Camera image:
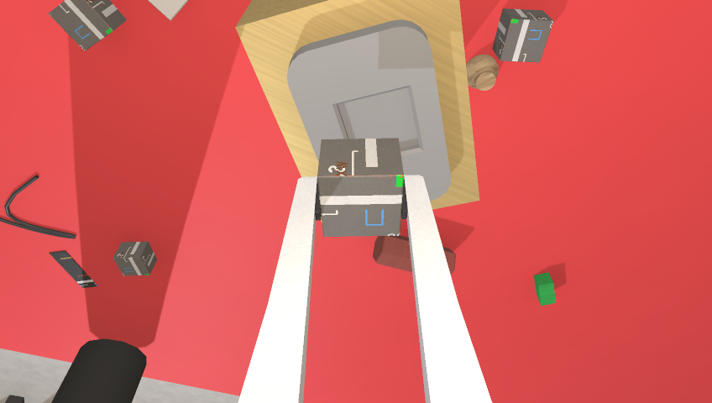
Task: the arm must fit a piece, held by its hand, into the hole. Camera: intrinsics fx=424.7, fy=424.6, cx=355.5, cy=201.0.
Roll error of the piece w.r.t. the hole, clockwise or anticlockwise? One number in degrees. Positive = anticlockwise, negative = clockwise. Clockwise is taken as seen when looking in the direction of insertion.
-14
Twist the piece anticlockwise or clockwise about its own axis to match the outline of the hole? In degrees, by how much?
14° anticlockwise
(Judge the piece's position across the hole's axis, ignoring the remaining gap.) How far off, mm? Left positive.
8 mm
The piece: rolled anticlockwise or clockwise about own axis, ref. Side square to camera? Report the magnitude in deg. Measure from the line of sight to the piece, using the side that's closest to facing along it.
0°
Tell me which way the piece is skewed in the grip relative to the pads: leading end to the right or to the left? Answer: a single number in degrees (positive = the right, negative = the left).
0
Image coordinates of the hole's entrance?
(379,128)
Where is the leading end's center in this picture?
(360,169)
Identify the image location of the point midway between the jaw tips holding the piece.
(360,179)
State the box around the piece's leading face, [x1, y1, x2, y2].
[321, 137, 398, 197]
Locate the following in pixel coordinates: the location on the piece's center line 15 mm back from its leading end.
(360,197)
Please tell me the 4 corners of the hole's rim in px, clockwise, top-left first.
(336,106), (408,89), (420,149), (355,163)
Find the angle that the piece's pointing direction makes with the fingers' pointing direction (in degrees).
8
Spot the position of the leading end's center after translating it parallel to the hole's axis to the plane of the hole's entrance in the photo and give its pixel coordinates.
(359,129)
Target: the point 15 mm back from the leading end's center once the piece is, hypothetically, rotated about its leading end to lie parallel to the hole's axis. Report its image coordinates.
(360,197)
